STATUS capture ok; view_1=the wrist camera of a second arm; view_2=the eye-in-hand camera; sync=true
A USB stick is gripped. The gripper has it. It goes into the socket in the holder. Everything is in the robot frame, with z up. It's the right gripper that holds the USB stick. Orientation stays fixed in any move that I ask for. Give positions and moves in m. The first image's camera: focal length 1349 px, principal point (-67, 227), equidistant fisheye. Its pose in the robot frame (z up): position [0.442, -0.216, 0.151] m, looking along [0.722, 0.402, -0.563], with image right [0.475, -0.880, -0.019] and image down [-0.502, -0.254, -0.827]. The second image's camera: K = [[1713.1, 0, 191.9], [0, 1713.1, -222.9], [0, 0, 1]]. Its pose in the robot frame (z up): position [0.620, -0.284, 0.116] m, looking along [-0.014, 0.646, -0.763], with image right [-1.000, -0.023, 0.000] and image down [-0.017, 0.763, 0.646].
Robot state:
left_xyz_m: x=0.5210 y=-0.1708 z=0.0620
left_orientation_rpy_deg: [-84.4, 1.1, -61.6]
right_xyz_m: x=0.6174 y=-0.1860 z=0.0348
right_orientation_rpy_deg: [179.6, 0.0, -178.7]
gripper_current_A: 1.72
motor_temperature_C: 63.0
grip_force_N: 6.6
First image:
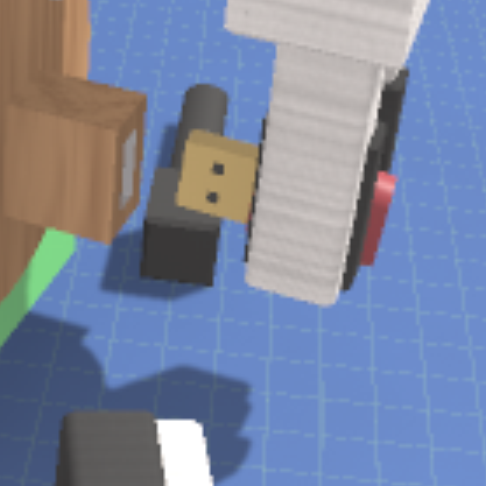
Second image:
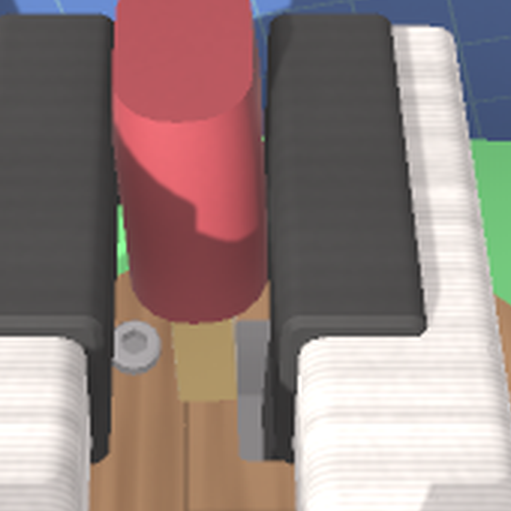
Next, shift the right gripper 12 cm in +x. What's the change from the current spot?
x=0.1200 y=0.0000 z=0.0000
